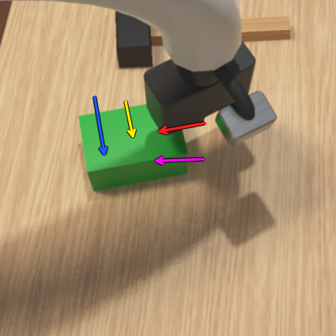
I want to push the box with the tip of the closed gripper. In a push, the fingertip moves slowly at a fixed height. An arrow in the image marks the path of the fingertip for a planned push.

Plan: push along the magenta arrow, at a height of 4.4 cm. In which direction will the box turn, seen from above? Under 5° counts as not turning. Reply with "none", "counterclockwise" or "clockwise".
clockwise
